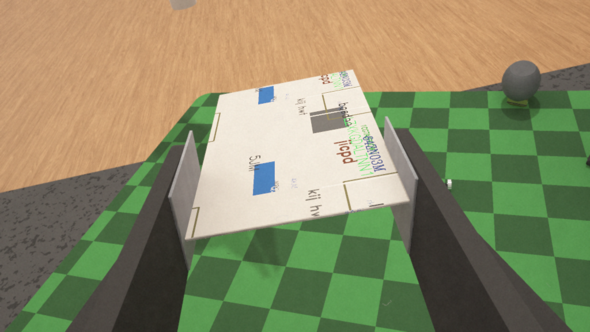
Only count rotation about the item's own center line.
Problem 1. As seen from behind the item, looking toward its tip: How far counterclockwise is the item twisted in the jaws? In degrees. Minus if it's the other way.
+7
